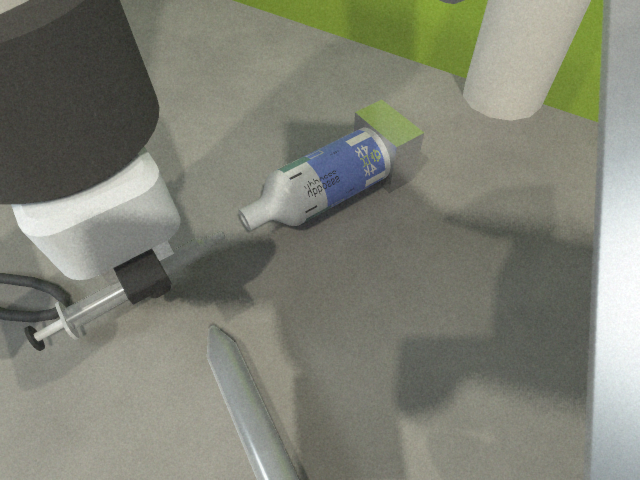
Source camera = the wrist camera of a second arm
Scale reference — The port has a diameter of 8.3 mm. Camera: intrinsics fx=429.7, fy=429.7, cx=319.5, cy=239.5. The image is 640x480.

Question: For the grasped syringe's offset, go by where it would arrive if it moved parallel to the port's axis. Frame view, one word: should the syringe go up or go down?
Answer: up
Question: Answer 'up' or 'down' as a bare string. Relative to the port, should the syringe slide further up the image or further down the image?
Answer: up
